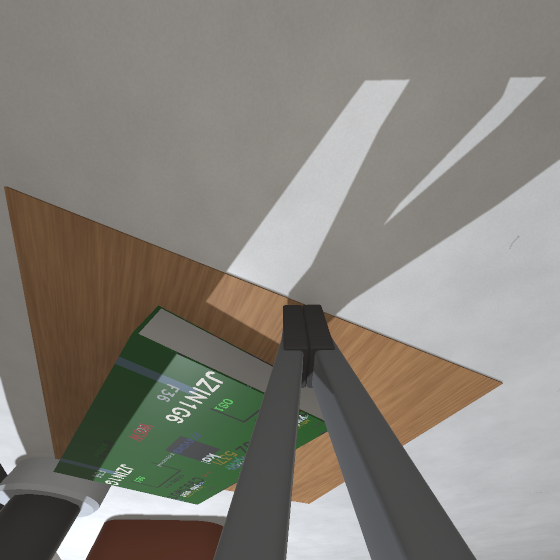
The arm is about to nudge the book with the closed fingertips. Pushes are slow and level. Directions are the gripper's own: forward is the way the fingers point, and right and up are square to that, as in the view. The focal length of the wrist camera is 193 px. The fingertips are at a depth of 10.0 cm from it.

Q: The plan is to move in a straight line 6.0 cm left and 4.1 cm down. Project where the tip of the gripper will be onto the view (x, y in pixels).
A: (203, 375)

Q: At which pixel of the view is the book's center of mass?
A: (183, 435)

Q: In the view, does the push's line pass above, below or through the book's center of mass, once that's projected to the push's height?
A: Above it

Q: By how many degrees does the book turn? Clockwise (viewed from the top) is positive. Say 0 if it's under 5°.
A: -9

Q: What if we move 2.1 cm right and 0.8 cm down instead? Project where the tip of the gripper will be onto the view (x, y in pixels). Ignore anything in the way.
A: (340, 334)

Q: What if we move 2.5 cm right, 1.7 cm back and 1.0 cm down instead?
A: (356, 364)

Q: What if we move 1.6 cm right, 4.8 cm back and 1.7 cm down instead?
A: (358, 455)
